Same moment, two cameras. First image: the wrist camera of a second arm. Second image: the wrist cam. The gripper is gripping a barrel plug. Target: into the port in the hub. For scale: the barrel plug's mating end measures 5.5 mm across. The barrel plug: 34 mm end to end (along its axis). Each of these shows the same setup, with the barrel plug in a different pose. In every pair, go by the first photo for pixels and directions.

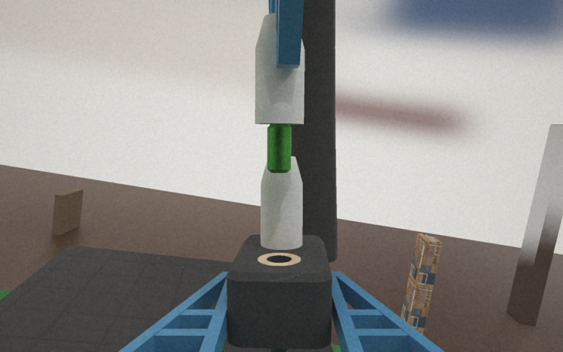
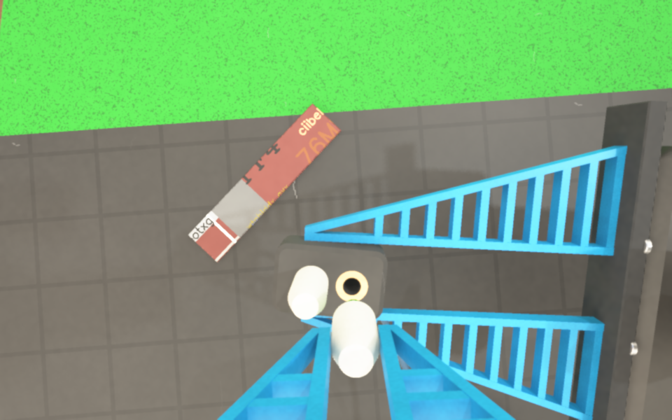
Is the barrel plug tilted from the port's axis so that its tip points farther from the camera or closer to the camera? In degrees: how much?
0 degrees

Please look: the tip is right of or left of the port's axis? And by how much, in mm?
0.1 mm left

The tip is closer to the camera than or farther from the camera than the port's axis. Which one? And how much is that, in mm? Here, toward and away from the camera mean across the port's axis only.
0.2 mm closer

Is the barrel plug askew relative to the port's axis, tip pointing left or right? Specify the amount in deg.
0 degrees

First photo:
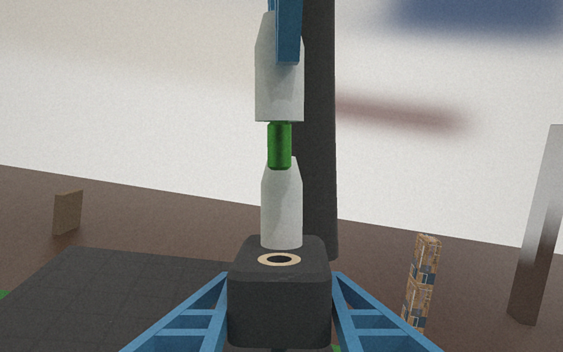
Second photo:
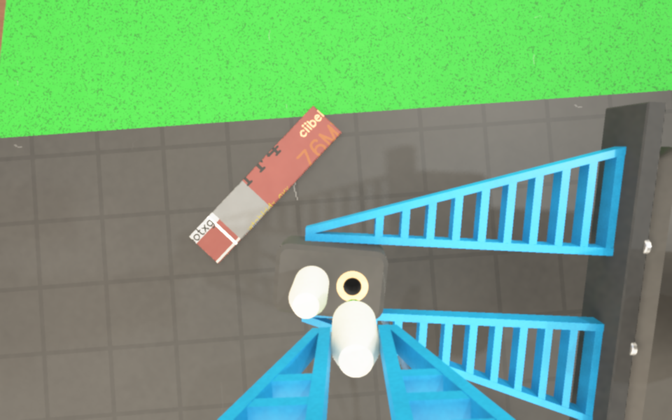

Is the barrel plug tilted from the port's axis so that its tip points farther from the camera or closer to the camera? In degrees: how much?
0 degrees

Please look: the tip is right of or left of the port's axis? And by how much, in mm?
0.0 mm

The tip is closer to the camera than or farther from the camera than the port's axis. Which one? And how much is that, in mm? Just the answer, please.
0.0 mm

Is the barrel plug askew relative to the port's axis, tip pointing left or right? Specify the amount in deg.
0 degrees

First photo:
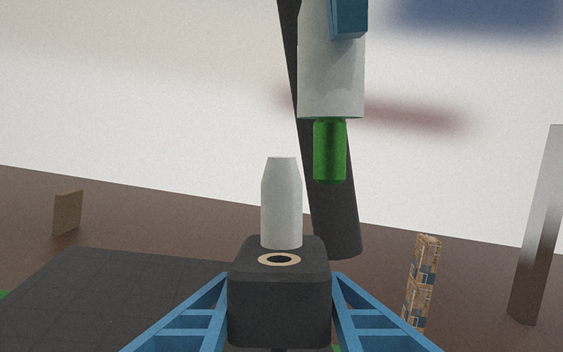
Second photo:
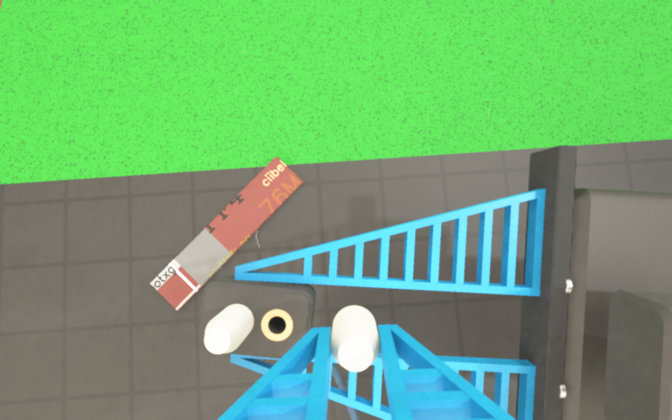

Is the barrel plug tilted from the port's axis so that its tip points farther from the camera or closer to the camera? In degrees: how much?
0 degrees

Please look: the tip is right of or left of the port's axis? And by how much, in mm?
9.8 mm right

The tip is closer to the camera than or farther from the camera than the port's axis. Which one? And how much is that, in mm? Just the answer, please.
23.6 mm closer

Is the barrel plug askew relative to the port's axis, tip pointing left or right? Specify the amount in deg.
0 degrees

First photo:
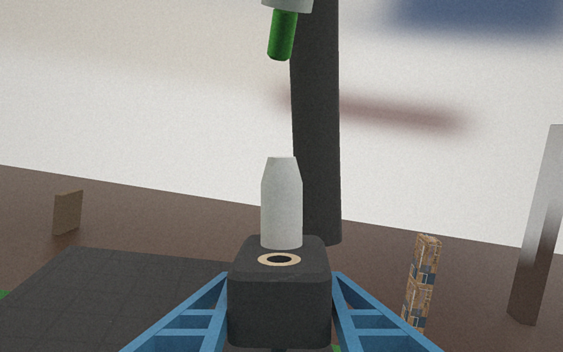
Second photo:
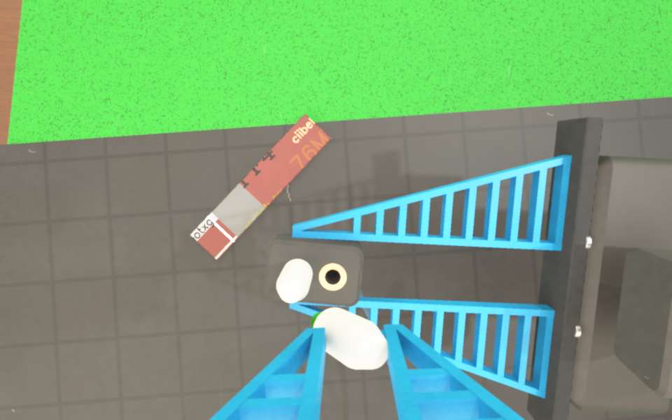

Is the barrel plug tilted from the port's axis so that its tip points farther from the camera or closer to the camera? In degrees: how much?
22 degrees farther

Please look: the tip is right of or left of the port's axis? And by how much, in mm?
0.3 mm left

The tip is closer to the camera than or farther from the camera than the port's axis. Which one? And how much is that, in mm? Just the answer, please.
2.5 mm farther

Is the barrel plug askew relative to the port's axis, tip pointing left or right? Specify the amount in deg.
9 degrees left

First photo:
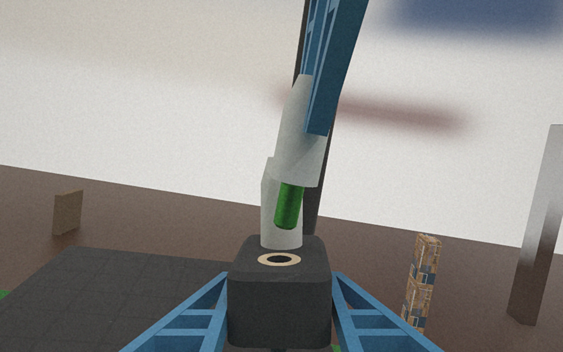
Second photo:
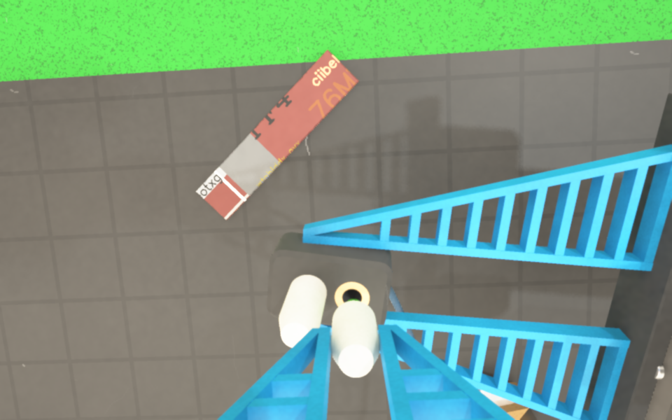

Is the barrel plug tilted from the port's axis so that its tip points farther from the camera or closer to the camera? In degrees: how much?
3 degrees farther

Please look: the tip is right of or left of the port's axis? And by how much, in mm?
1.1 mm right

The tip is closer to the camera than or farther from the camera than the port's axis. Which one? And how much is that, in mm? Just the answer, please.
0.7 mm closer

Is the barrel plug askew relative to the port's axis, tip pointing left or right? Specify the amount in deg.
11 degrees left

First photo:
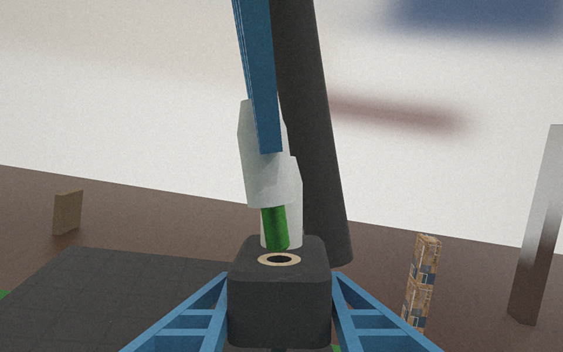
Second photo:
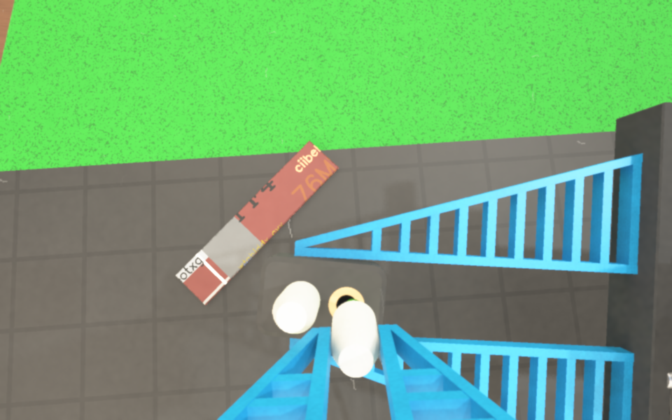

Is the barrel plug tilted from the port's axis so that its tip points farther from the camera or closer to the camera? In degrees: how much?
0 degrees

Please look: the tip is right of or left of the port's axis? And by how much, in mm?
0.1 mm left

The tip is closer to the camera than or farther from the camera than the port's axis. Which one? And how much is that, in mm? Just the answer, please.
1.9 mm closer

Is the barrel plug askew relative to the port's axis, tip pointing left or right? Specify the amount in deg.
8 degrees right
